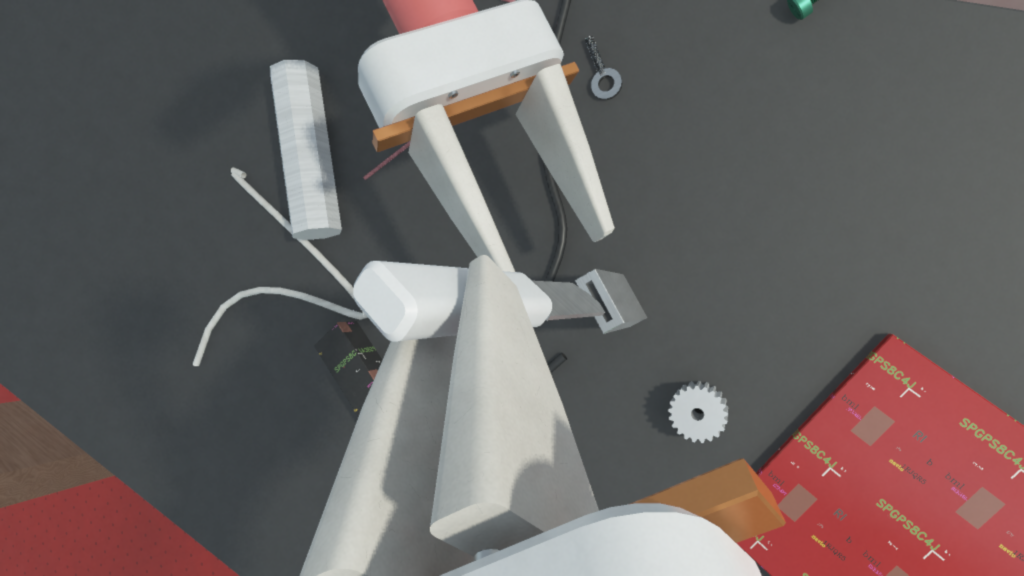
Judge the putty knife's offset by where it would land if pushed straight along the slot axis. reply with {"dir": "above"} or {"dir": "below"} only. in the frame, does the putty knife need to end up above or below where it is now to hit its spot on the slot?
{"dir": "below"}

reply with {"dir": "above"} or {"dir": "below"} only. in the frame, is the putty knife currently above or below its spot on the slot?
{"dir": "above"}

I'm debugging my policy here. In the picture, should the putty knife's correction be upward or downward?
Downward

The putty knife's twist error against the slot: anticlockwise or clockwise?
The twist error is anticlockwise.

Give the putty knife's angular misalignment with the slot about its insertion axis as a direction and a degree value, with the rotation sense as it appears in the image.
anticlockwise 21 deg

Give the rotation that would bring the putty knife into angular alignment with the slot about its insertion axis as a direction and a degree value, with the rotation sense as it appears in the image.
clockwise 21 deg

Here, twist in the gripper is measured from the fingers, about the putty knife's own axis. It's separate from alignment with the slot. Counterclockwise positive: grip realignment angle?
-21°

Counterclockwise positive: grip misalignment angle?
+21°

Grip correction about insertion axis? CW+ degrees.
+21°

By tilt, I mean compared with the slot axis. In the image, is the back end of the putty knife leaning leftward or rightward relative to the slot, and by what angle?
Leftward, 7°

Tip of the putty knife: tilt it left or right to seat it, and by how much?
Left by 7°

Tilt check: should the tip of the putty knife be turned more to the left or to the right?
left

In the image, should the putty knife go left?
Yes

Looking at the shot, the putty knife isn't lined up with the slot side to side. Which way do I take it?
Left

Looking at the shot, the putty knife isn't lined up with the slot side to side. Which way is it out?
Right
